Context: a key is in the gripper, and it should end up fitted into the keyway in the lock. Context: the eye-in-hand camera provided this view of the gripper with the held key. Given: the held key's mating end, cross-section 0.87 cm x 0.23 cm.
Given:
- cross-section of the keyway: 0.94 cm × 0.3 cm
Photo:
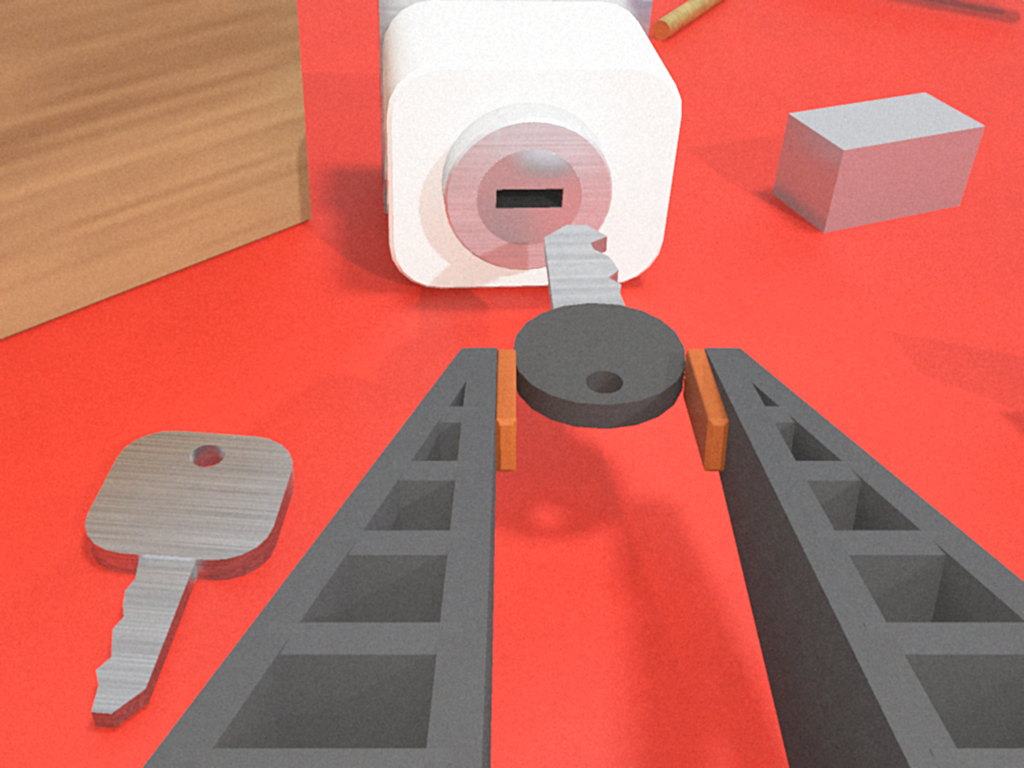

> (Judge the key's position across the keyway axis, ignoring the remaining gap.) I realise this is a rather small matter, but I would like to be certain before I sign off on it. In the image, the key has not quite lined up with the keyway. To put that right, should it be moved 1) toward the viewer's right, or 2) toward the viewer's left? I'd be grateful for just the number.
2
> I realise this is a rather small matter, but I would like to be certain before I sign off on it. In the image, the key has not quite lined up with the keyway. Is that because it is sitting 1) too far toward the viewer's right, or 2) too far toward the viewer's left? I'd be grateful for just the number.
1
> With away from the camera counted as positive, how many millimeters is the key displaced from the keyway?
2 mm
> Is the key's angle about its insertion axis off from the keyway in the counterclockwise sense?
Yes.
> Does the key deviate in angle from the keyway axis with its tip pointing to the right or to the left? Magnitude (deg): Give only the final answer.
4 degrees right
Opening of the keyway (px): (529, 198)
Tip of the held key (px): (575, 232)
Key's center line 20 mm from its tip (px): (590, 317)
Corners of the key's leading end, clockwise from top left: (566, 225), (585, 224), (585, 240), (565, 240)
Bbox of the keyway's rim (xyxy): [495, 188, 563, 208]
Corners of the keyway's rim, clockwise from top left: (496, 189), (563, 188), (562, 207), (495, 208)
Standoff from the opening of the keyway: 9 mm
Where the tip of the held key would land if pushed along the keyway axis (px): (564, 199)
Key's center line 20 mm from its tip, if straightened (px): (602, 316)
